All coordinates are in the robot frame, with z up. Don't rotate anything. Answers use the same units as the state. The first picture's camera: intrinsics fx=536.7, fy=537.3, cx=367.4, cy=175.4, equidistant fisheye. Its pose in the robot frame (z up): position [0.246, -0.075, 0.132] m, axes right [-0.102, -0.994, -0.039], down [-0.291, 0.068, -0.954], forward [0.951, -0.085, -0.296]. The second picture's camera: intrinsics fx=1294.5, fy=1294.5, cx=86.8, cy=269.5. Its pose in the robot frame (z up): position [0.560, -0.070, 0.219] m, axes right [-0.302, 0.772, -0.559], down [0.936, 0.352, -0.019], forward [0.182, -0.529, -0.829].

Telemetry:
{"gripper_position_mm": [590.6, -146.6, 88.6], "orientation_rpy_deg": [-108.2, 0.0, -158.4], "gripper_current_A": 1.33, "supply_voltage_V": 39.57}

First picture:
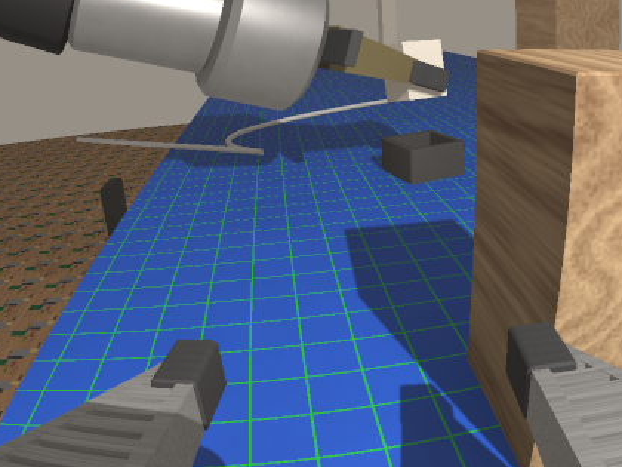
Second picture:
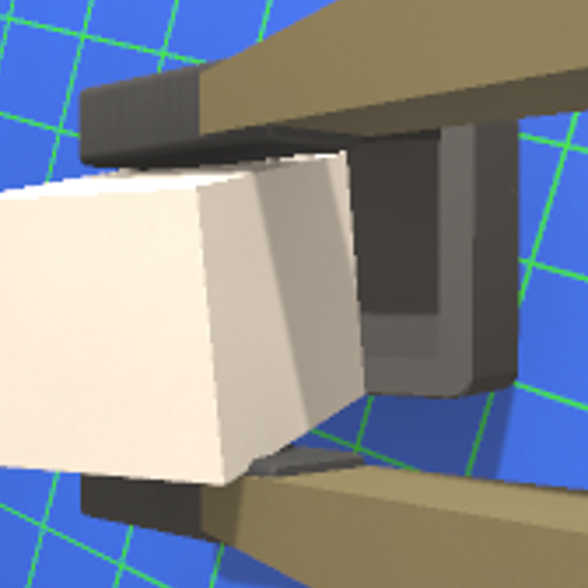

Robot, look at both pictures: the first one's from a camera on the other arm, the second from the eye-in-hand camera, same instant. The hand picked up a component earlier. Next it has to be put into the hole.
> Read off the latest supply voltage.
39.57 V
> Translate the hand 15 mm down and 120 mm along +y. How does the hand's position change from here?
[0.0, 120.0, -15.0]
